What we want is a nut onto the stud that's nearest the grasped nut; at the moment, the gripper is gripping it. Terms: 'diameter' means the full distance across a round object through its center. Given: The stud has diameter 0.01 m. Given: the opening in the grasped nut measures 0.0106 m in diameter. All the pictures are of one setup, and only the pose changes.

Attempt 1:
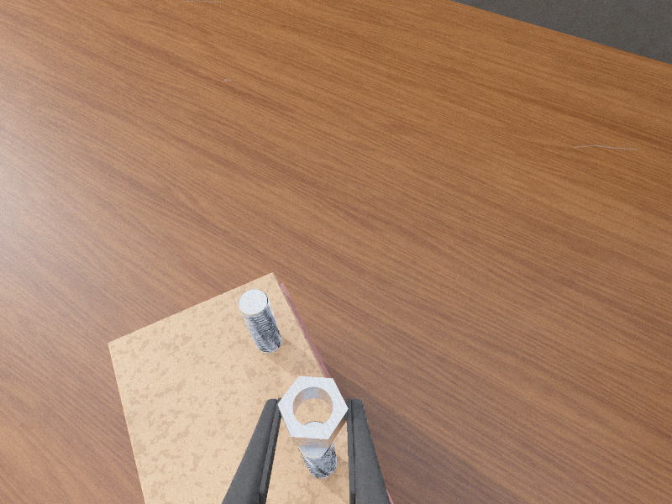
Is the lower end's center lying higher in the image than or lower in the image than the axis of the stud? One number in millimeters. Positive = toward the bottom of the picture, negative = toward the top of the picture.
-5.5
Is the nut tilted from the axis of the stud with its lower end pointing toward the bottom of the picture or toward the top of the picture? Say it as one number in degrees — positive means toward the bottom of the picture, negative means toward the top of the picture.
3
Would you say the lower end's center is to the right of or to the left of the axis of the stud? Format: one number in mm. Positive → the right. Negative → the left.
-0.2
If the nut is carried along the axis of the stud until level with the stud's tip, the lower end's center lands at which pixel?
[314, 417]

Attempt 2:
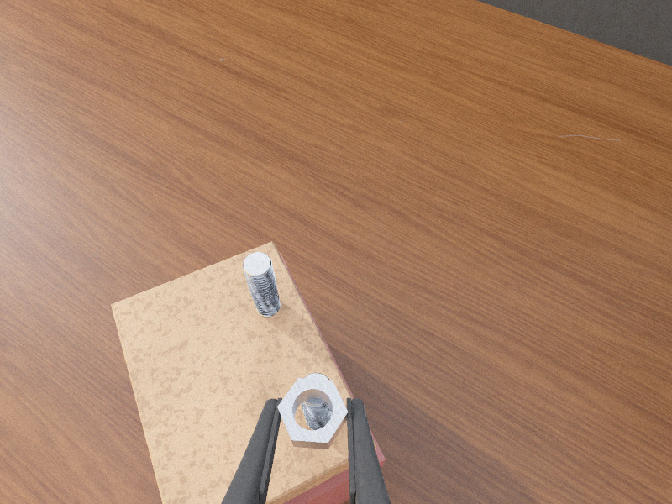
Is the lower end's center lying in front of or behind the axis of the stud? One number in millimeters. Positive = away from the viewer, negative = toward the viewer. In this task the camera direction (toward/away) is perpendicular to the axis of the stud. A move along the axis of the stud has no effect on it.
-8.3
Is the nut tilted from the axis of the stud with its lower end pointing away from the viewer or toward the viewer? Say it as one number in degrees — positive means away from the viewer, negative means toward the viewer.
0
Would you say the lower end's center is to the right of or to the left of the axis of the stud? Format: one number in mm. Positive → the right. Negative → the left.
-1.6
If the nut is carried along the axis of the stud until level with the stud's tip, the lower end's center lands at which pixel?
[314, 418]

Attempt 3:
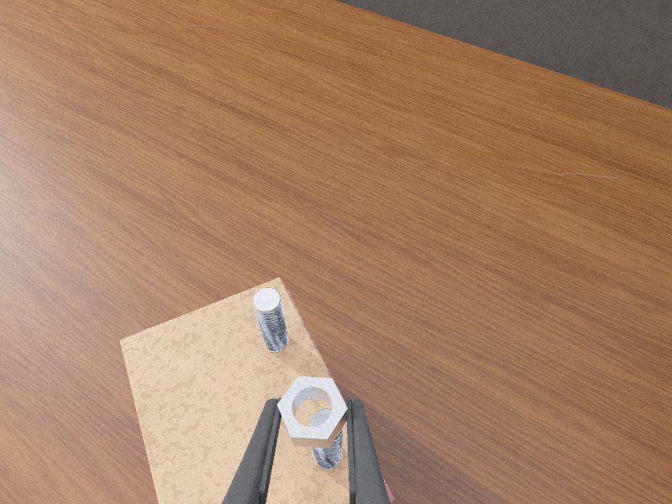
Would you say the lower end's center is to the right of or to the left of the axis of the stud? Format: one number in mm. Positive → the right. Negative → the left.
-3.0
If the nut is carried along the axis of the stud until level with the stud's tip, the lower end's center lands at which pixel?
[315, 425]

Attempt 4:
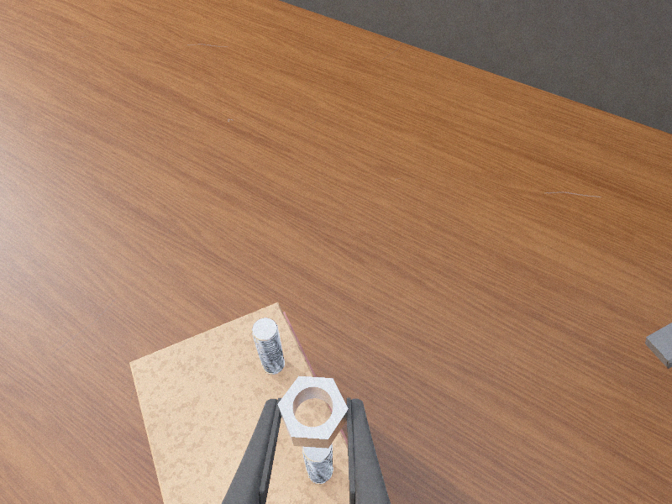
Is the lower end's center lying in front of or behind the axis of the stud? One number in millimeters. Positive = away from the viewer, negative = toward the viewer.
0.0
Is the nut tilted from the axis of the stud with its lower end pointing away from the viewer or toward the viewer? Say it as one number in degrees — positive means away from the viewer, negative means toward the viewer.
0
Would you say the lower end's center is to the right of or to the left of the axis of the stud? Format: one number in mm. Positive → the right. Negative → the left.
0.0
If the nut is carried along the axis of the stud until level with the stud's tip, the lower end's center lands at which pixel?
[317, 446]

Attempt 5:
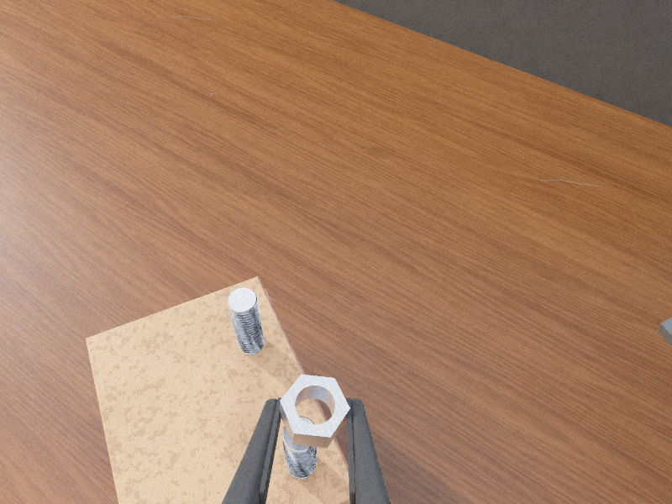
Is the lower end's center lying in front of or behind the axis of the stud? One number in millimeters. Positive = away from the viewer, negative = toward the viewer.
3.6
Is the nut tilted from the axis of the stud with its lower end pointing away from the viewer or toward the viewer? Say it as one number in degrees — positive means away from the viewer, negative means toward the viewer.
-3
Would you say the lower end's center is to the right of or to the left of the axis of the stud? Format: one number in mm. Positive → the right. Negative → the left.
3.5
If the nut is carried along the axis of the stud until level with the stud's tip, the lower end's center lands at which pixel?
[312, 419]

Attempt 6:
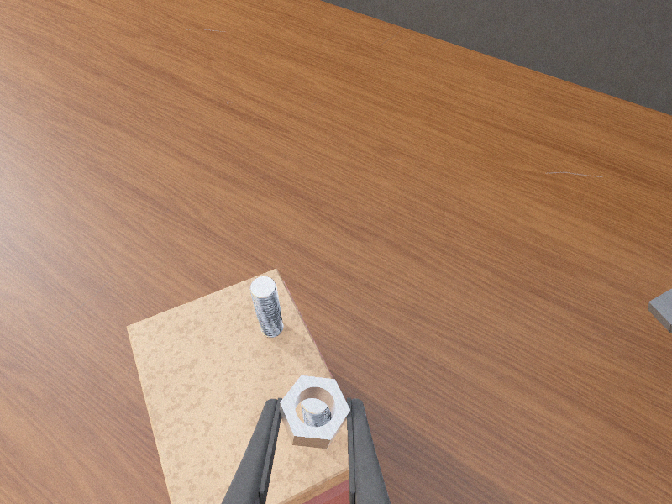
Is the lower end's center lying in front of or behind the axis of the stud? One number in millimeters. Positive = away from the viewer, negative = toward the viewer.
-11.2
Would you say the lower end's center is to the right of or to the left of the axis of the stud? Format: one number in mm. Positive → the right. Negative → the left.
-1.6
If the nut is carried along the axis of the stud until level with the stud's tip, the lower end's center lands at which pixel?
[314, 435]

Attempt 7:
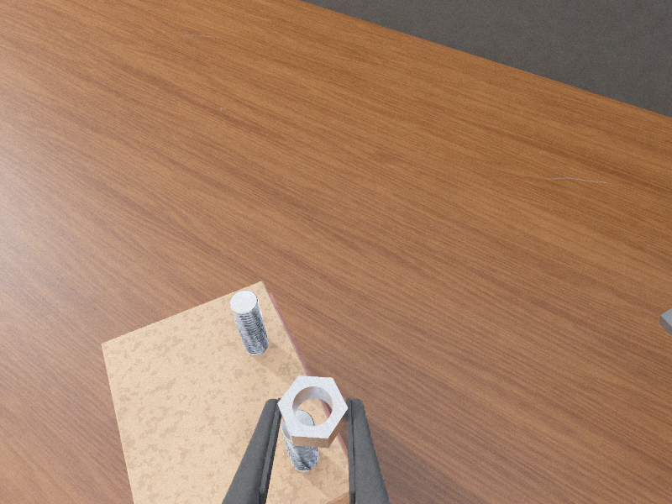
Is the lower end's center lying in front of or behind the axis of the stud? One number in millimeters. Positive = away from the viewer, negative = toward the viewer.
-1.3
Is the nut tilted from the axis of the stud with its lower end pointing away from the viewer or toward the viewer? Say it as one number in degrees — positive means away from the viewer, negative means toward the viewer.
0
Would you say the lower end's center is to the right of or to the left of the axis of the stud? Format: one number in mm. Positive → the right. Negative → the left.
4.9
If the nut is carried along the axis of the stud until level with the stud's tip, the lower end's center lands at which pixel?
[315, 426]

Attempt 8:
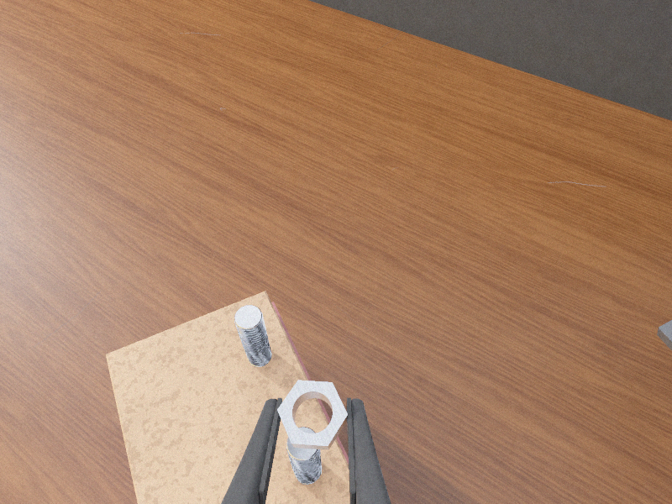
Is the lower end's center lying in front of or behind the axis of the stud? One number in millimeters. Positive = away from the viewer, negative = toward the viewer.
2.4
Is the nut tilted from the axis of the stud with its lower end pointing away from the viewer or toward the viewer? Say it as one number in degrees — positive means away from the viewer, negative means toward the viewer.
8
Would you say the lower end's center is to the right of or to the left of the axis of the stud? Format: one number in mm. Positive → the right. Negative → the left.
4.3
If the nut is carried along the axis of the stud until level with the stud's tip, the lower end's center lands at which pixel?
[315, 432]
